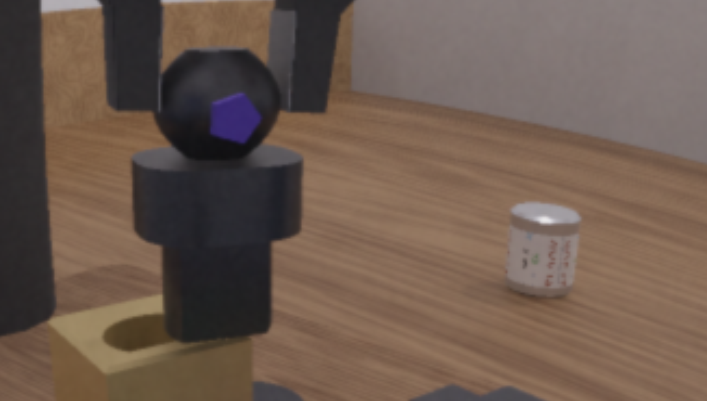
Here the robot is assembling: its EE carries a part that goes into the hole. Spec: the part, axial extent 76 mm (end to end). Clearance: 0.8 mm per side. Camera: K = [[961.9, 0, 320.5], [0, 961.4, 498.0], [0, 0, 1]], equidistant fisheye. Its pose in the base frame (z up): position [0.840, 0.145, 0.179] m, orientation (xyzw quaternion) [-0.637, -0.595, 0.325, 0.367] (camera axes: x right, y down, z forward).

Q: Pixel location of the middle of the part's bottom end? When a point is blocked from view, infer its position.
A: (217, 328)
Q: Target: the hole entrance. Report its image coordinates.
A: (157, 332)
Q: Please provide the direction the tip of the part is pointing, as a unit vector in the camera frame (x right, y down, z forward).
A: [-0.03, 0.86, 0.51]
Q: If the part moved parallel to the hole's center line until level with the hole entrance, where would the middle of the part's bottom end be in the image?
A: (217, 339)
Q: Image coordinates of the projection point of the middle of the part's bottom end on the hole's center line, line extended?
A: (156, 322)
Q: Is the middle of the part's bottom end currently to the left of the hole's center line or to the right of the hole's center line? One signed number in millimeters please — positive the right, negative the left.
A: 16.8
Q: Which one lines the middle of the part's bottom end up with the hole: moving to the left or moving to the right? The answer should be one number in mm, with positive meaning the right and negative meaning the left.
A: -16.8
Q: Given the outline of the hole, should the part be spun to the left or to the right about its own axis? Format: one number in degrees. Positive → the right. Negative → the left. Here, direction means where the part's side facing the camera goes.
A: 12.0
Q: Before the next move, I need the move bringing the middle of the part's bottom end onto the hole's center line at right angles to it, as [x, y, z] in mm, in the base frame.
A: [-6.5, -17.2, 0.0]
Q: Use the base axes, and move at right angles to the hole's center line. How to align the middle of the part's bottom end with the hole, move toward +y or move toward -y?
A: -y
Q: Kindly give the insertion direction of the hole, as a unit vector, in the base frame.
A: [0.00, 0.00, -1.00]
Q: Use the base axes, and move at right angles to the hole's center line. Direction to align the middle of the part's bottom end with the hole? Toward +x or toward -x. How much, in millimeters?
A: -x, 6.5 mm
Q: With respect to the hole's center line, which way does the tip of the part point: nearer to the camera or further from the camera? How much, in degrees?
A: Nearer, 0.8°
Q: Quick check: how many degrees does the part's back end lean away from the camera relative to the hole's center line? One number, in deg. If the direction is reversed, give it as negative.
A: 0.8
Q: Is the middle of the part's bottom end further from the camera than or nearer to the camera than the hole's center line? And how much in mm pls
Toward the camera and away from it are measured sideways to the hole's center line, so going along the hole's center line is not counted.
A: Nearer, 7.5 mm
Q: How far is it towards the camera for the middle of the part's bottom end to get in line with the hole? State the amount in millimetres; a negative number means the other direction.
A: -7.5
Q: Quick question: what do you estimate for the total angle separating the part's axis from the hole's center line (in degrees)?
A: 1.0°
